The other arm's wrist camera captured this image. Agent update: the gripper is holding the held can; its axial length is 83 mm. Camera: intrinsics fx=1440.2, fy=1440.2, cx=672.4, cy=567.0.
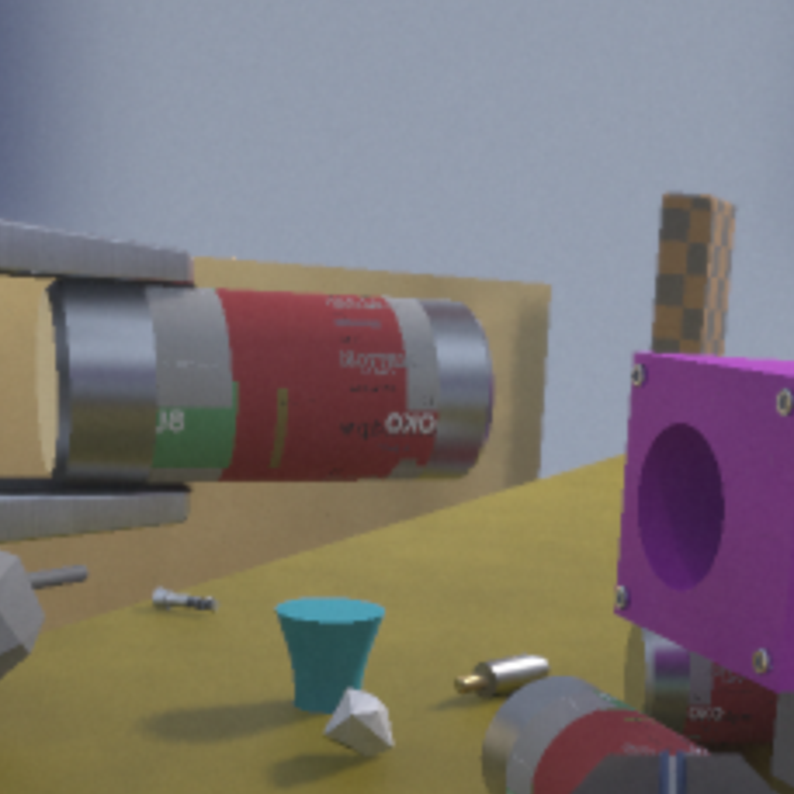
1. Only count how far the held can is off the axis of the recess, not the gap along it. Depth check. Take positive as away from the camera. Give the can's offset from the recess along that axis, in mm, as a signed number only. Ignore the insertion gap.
-2.8
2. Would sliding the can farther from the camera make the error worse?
No
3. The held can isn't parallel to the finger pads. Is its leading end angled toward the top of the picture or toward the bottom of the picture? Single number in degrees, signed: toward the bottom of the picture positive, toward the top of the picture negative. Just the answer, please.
-1
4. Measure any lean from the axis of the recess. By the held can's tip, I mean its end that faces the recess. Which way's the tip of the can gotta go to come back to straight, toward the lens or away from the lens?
Away
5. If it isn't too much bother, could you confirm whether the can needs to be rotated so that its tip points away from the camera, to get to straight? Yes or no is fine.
Yes
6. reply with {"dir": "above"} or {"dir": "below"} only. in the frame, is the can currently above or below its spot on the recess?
{"dir": "above"}
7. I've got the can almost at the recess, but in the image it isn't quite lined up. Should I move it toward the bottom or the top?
bottom
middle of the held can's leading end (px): (464, 391)
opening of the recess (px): (678, 507)
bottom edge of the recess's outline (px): (677, 590)
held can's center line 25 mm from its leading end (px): (349, 388)
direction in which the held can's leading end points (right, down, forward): [0.87, -0.04, 0.49]
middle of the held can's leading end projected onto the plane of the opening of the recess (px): (686, 399)
